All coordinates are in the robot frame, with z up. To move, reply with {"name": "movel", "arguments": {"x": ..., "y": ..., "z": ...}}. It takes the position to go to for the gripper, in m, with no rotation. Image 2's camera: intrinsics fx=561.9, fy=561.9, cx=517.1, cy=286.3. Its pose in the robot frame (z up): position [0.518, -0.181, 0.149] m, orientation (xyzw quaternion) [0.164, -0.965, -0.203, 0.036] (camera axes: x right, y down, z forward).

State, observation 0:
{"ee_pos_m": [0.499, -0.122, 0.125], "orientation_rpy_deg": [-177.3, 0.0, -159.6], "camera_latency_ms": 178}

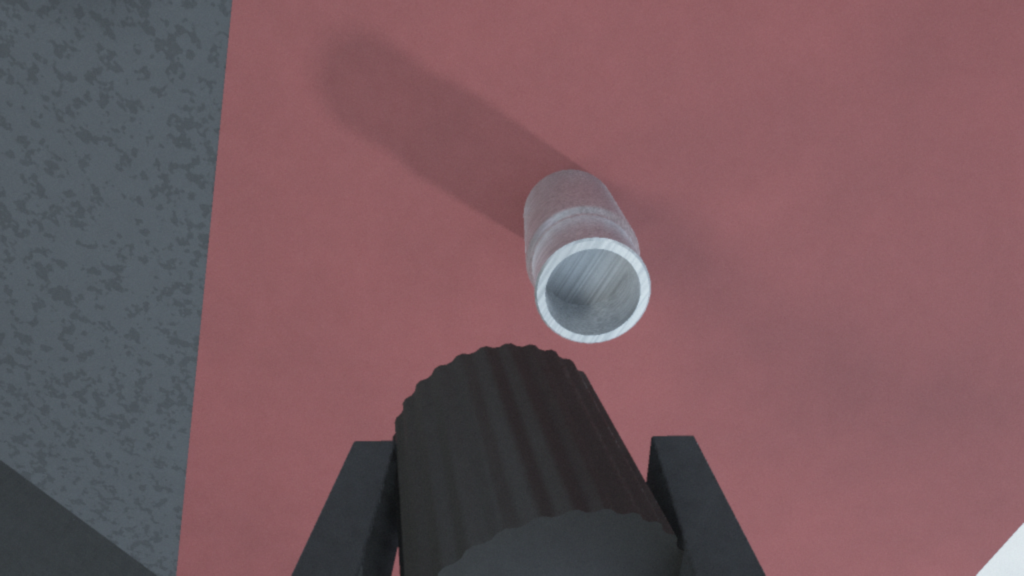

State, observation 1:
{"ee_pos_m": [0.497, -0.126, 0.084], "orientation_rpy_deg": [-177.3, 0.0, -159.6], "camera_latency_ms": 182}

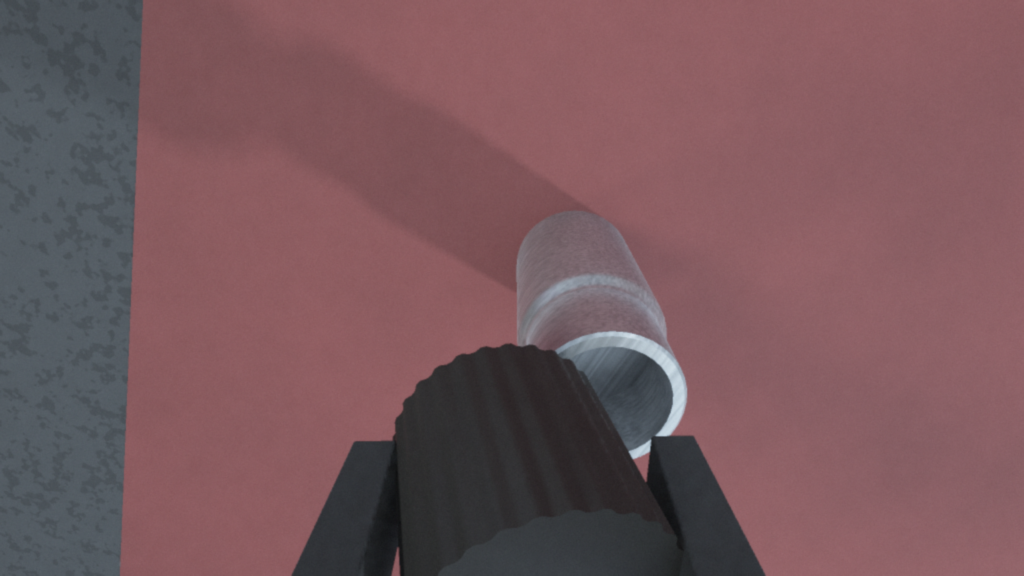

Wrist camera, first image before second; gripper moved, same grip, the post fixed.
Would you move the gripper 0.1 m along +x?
{"name": "movel", "arguments": {"x": 0.597, "y": -0.126, "z": 0.084}}
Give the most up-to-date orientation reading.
[-177.3, 0.0, -159.6]
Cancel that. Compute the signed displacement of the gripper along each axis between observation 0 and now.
[-0.002, -0.004, -0.041]
